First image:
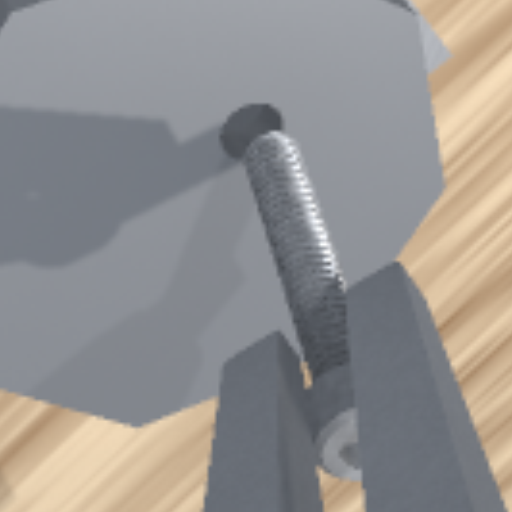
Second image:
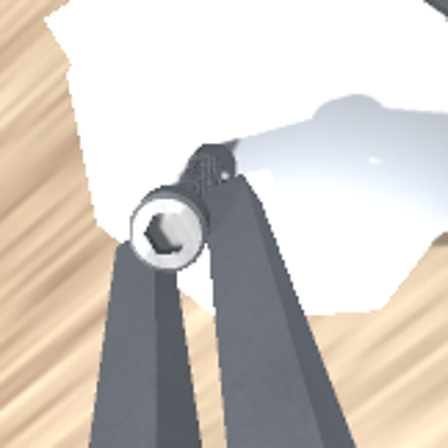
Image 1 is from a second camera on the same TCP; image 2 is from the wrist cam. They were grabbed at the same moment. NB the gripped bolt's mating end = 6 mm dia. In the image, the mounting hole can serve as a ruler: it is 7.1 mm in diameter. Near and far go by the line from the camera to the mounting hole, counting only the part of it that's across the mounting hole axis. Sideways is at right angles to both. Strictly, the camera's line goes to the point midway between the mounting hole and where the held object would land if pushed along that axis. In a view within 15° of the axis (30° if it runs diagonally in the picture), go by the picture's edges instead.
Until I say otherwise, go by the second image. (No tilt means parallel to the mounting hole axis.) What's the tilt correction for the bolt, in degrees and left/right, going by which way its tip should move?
8° right
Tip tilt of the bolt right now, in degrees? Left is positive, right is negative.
+8°
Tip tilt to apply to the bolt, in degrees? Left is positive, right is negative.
-8°
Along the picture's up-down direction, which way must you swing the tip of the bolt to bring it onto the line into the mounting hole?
Upward
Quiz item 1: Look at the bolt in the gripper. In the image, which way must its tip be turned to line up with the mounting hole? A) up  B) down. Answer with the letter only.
A
